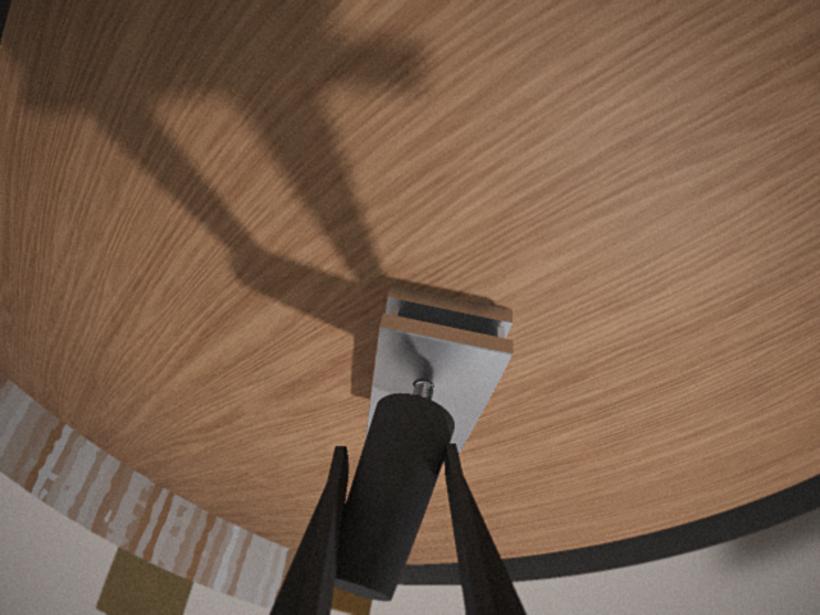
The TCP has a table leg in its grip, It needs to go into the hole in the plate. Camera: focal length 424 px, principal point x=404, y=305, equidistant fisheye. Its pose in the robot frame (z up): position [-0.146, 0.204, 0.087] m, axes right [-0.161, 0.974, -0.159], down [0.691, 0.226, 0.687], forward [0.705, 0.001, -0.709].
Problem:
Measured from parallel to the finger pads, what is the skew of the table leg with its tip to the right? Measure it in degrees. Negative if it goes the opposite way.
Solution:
17
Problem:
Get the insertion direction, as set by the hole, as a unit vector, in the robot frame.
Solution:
[0.00, 0.00, -1.00]
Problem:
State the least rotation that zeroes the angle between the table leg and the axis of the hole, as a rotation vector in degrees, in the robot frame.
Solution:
[-7, 2, 0]
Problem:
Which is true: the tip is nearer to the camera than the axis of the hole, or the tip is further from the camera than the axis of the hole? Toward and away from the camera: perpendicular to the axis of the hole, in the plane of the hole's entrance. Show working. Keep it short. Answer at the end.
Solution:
Tip at x=425, y=387, hole at x=423, y=385
Gap along the axis ≈ 2.2 mm
Pushed straight in, it lands at x=425, y=382
Its miss has a component of 2.9 px nearer to the camera
Scale that way ≈ 1.45 px/mm
Offset = 2.9 / 1.45 = 2.0 mm
So: Nearer
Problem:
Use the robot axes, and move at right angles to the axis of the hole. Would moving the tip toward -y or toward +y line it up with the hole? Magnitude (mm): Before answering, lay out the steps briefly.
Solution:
Move to the right ≈ -0.7 mm, along [-0.11, 0.99, 0.00]
Move further from the camera ≈ 2.0 mm, along [0.99, 0.11, 0.00]
y: -0.7 × 0.99 + 2.0 × 0.11 = -0.5 mm
So: -y, 0.5 mm
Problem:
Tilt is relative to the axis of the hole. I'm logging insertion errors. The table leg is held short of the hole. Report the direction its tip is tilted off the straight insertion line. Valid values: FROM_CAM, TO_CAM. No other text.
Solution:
FROM_CAM
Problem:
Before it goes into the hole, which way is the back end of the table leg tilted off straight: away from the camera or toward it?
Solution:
The back end is tilted 3° toward the camera.
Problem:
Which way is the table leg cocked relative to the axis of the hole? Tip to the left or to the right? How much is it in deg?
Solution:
Right, 7 degrees
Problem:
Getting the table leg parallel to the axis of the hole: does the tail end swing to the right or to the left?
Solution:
Right
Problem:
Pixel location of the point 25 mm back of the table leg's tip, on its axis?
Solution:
x=408, y=439
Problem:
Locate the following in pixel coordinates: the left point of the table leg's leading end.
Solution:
x=415, y=384
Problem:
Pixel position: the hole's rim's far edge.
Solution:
x=422, y=391
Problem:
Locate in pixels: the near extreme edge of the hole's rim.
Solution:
x=424, y=379
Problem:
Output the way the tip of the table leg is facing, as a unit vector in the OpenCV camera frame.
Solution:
[0.27, -0.63, 0.73]
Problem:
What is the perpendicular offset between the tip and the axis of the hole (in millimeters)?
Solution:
2.1 mm
